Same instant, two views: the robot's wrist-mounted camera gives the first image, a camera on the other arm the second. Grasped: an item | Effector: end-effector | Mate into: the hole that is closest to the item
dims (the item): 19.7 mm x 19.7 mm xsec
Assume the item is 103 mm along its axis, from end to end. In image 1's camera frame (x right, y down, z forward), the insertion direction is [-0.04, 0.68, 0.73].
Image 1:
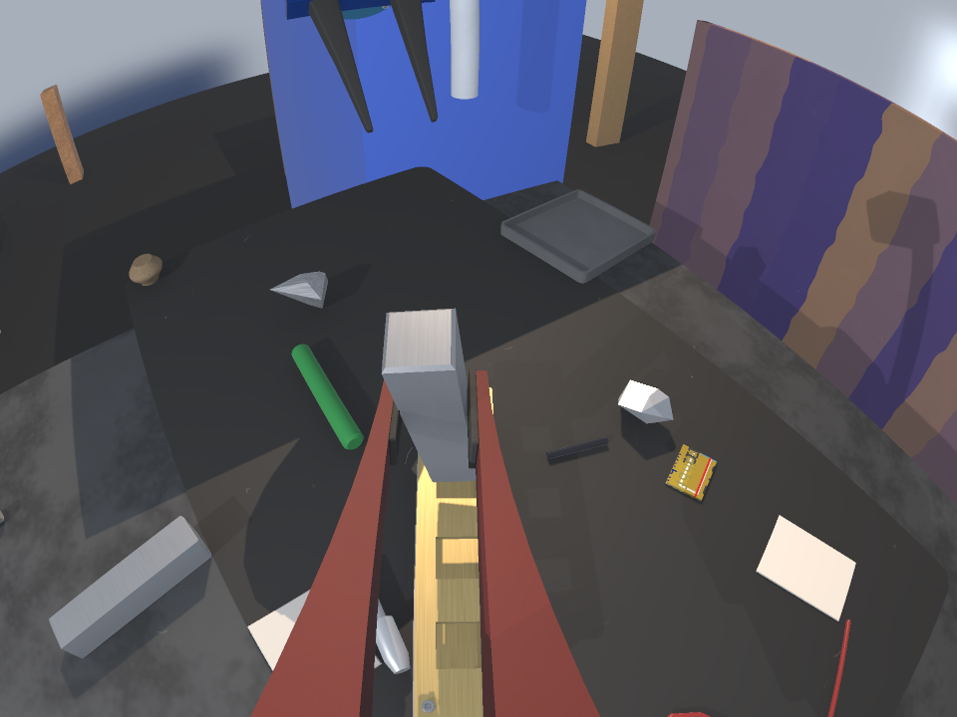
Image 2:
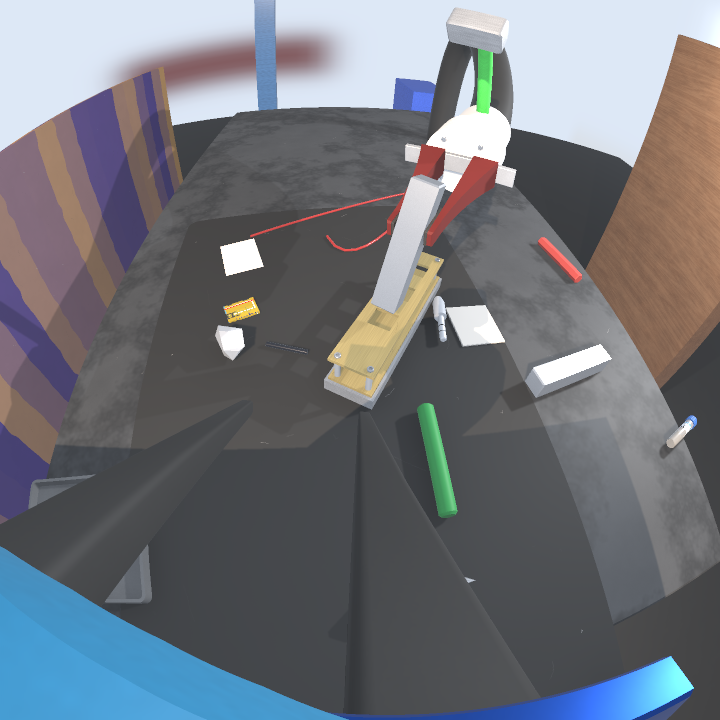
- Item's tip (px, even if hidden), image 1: (455, 461)
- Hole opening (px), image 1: (457, 479)
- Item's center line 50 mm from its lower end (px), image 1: (441, 416)
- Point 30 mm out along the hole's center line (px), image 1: (457, 444)
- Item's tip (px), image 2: (386, 304)
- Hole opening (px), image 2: (383, 319)
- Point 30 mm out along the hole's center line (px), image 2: (386, 291)
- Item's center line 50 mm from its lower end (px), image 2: (406, 247)
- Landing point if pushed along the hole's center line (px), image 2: (384, 319)
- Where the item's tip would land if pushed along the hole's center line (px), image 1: (455, 480)
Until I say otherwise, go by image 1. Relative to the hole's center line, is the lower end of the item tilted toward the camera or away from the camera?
Away
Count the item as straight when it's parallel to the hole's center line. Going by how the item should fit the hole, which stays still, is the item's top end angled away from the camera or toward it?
The top end is angled 14 degrees toward the camera.
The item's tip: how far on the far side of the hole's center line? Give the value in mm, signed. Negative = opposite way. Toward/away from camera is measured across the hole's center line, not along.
-0.1
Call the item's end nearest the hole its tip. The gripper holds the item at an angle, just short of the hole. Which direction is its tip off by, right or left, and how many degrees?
Right, 5 degrees
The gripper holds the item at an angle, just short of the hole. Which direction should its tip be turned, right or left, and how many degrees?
Left, 5 degrees
